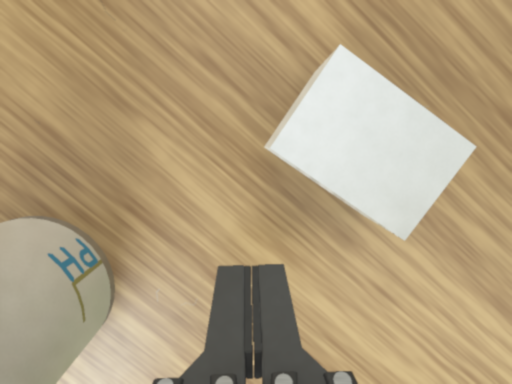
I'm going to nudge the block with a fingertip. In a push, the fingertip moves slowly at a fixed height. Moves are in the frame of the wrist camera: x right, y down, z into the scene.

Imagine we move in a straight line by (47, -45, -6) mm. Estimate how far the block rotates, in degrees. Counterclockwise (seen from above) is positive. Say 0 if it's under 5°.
35

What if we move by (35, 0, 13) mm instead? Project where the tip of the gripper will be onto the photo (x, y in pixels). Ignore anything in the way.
(333, 271)

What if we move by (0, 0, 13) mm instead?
(251, 271)
